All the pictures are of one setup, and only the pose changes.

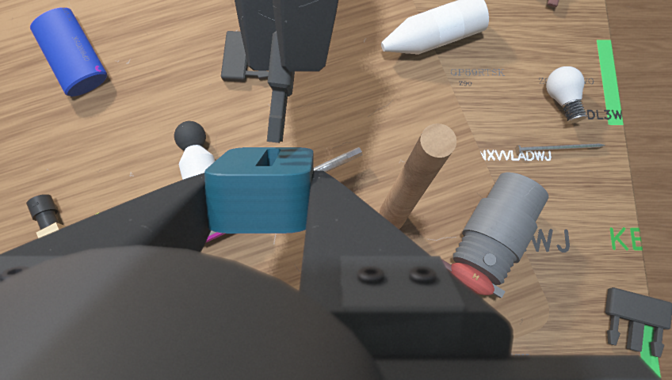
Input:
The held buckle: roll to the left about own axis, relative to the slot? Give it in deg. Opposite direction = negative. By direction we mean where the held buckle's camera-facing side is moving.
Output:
-2
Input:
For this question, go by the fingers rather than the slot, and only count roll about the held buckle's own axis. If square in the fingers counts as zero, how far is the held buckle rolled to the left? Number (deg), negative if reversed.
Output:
21
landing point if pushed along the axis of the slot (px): (275, 156)

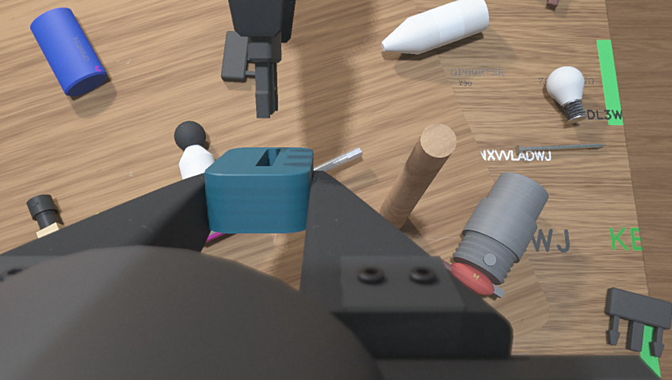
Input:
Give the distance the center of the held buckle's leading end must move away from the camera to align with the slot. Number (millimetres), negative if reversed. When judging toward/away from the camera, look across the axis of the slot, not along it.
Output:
0.0
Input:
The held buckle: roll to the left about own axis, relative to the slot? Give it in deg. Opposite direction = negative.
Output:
0
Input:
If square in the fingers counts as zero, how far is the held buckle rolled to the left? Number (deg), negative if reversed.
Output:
0
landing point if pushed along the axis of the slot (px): (269, 156)

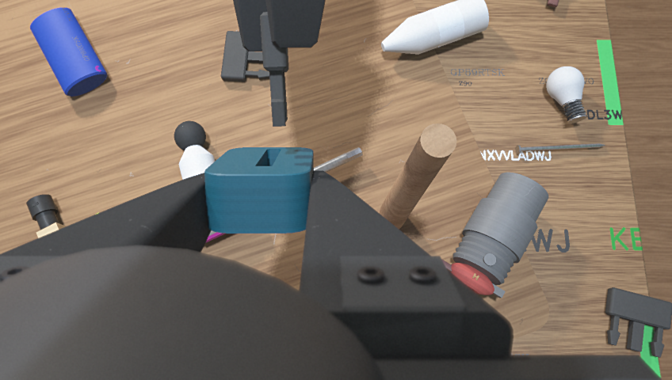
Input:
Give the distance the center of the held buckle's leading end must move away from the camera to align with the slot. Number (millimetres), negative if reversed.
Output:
0.5
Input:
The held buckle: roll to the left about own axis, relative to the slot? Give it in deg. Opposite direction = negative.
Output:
-3
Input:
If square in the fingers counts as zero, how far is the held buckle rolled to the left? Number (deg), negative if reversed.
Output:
18
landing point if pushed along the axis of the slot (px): (281, 156)

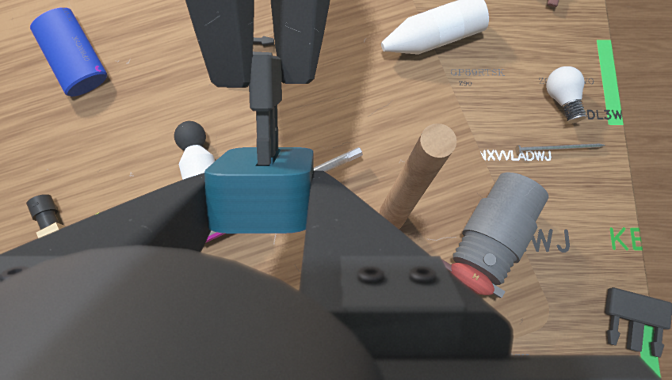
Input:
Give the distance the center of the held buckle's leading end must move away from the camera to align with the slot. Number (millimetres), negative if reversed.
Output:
0.0
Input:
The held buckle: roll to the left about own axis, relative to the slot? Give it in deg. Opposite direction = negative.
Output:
0
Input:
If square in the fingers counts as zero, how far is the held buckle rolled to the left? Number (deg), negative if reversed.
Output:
-30
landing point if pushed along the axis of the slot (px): (268, 156)

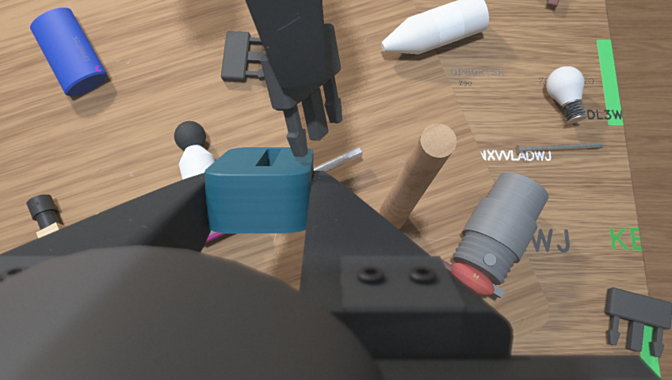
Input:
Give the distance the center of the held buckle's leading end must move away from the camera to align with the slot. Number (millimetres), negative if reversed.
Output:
1.5
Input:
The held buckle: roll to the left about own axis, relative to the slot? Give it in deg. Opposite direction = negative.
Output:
29
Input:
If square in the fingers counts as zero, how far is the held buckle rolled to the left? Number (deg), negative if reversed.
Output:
29
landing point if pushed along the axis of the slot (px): (319, 157)
